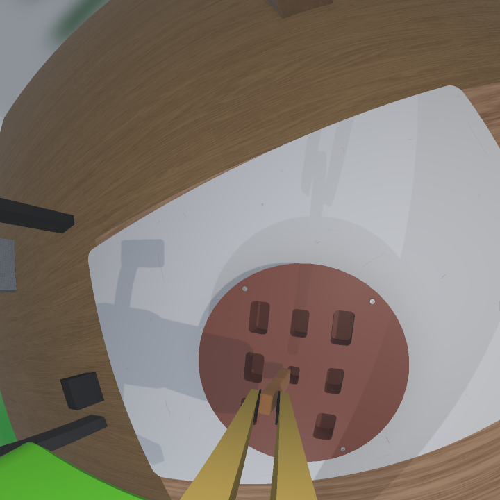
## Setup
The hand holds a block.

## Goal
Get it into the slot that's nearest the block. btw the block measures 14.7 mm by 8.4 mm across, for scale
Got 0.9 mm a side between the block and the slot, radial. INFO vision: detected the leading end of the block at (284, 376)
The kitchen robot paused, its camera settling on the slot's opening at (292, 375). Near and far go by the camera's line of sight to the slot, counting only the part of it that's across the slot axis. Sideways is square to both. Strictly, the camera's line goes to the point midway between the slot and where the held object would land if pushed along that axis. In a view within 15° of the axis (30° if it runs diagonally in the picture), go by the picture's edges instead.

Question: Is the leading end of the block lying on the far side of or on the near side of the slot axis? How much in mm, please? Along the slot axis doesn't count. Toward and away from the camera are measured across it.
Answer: near side, 1 mm
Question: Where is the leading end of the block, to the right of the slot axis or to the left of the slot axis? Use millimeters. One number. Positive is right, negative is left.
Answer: -5
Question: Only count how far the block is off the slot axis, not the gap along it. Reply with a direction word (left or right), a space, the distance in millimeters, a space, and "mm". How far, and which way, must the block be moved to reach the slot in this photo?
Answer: right 5 mm
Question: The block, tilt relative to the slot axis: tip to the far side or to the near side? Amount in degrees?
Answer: 0.0°
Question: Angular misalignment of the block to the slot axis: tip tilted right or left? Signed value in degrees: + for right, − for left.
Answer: -0.1
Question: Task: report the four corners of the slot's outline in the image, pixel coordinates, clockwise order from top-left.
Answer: (288, 365), (300, 367), (297, 384), (285, 382)
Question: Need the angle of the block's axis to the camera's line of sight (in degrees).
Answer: 24.3°
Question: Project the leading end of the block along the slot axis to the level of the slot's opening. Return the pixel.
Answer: (288, 371)
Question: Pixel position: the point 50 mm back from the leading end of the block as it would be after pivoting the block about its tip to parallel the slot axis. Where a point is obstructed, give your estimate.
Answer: (266, 402)
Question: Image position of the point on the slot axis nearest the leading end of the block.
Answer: (289, 380)
